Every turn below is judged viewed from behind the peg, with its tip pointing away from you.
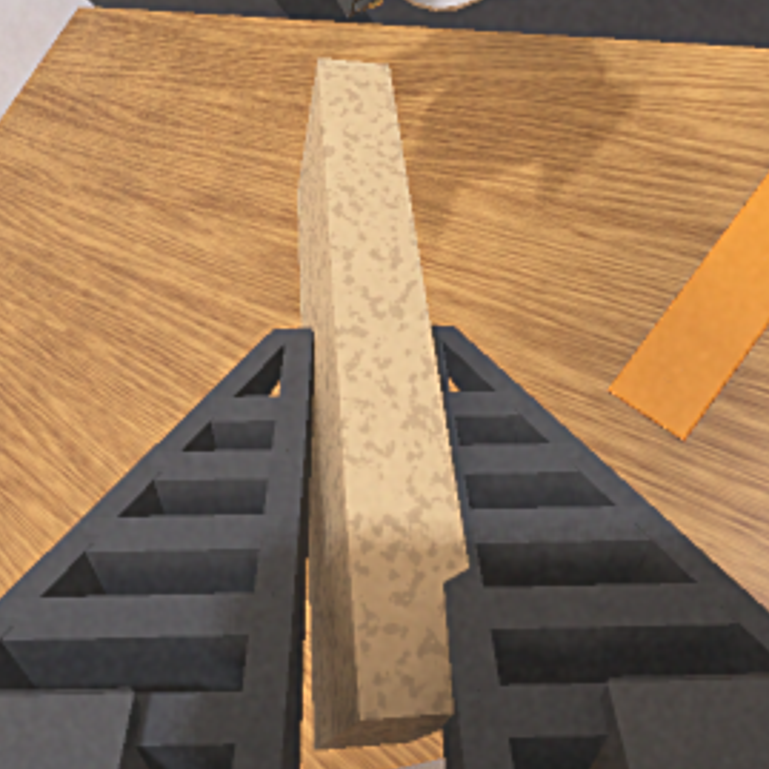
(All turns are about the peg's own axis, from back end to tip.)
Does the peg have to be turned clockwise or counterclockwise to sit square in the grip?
Counterclockwise
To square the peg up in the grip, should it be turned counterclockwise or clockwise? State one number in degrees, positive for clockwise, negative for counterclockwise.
-10.7
